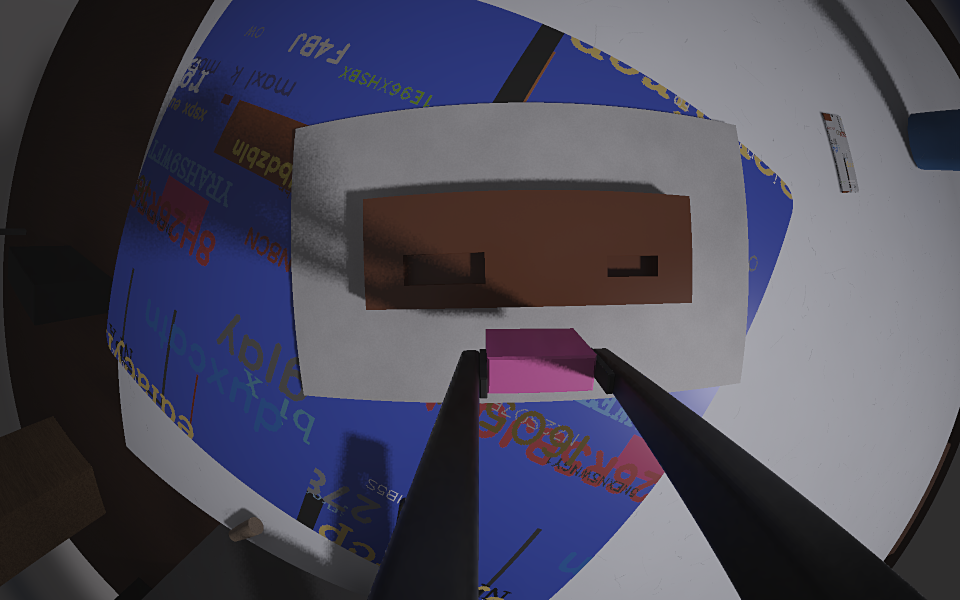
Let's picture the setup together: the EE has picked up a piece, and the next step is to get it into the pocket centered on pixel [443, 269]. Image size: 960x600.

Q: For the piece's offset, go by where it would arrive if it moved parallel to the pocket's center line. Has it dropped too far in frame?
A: Yes

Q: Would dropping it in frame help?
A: No

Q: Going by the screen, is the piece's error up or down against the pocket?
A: The error is down on the screen.

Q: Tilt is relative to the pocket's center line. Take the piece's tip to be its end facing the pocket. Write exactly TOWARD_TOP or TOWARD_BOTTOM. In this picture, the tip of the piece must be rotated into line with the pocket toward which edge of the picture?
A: TOWARD_BOTTOM

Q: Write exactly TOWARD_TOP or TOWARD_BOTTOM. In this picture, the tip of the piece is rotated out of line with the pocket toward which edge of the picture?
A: TOWARD_TOP

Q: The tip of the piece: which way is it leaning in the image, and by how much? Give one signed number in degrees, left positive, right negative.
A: 3°

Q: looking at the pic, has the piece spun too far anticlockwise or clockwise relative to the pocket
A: clockwise

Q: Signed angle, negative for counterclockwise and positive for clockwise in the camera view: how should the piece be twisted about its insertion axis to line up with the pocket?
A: -2°

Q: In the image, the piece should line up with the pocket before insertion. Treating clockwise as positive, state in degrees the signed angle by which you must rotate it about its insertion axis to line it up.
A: -2°

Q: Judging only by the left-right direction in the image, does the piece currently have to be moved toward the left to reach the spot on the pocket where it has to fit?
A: Yes
